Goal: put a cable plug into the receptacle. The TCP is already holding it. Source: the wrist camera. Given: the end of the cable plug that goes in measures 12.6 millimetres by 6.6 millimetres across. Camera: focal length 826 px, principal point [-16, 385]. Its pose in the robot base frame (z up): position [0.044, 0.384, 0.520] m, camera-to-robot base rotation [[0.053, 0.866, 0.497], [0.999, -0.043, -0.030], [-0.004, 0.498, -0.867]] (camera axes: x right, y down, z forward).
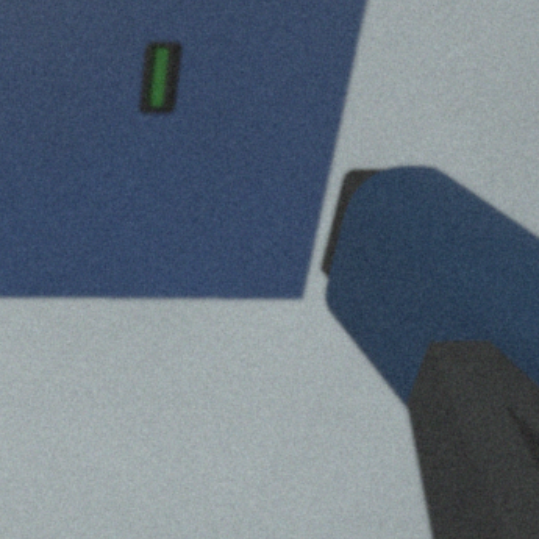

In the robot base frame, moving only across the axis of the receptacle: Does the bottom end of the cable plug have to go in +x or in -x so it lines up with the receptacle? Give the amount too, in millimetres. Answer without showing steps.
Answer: -x, 3 mm
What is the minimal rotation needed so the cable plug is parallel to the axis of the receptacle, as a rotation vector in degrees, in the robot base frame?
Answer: [2, -4, 0]
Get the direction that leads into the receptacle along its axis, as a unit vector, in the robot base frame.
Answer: [0.00, 0.00, -1.00]
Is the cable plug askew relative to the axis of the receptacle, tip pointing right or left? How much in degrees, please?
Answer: Left, 2°
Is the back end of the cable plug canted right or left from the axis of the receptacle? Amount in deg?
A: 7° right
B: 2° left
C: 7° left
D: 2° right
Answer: D
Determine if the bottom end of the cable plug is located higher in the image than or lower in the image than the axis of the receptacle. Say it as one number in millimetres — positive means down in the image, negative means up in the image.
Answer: +3
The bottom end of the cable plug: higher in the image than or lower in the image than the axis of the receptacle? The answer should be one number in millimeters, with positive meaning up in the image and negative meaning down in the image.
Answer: -3
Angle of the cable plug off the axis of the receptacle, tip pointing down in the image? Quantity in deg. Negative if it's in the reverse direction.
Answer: -4
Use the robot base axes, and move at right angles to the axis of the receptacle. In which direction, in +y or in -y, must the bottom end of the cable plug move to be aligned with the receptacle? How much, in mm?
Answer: -y, 9 mm
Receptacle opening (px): [160, 78]
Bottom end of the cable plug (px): [359, 222]
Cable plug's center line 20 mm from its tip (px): [448, 306]
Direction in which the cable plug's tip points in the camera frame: [-0.03, -0.55, 0.83]
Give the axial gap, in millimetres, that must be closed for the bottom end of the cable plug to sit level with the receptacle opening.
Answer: Unclear when looking along the axis: about 58 to 76 mm. A look from the side would help.
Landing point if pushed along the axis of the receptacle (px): [207, 95]
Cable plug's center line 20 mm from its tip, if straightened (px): [444, 294]
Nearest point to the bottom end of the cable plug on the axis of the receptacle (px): [281, 196]
